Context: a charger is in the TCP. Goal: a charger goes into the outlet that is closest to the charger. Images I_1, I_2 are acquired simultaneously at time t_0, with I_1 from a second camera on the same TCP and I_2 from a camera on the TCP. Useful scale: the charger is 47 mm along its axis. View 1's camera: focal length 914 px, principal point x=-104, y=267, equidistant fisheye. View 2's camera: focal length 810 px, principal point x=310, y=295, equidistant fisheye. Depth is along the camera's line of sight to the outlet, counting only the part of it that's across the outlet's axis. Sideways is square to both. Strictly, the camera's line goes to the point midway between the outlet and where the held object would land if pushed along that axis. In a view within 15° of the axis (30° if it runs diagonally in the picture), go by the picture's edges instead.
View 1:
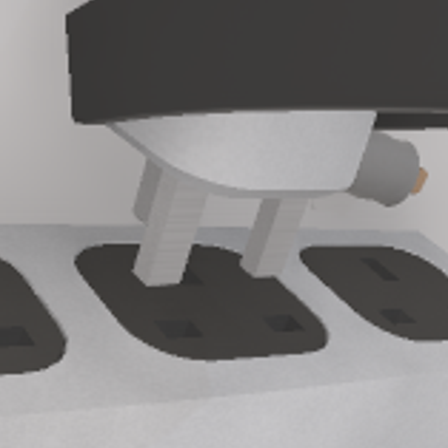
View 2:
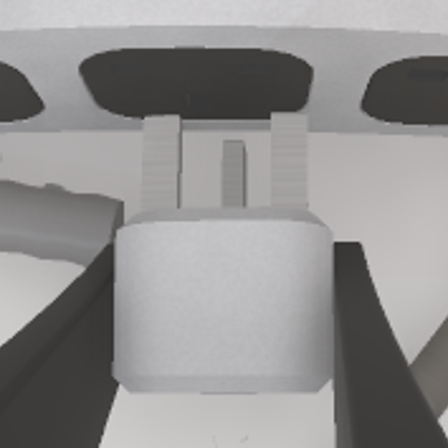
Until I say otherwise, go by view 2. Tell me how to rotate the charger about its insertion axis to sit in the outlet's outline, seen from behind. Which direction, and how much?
Clockwise, 4 degrees
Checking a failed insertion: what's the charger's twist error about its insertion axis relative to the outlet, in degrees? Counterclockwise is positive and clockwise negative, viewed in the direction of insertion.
4°
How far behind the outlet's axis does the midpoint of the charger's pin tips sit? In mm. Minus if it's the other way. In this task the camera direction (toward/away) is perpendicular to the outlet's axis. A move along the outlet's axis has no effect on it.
3.0
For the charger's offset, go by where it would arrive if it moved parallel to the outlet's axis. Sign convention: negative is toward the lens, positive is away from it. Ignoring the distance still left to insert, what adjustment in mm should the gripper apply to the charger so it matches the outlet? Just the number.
-3.0
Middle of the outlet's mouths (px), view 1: x=204, y=294
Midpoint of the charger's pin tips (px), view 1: x=177, y=246
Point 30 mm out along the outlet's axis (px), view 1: x=258, y=132
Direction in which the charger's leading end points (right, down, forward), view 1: [-0.14, 0.86, 0.49]
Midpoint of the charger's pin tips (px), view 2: x=231, y=133
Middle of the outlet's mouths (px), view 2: x=197, y=88
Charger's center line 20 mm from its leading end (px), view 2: x=229, y=239
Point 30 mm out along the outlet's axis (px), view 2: x=192, y=249
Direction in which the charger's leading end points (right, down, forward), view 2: [-0.01, -0.99, 0.12]
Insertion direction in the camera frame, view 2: [0.00, -0.99, 0.12]
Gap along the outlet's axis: 7.5 mm
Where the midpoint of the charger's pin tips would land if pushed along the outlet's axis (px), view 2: x=232, y=95
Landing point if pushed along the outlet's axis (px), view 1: x=164, y=285
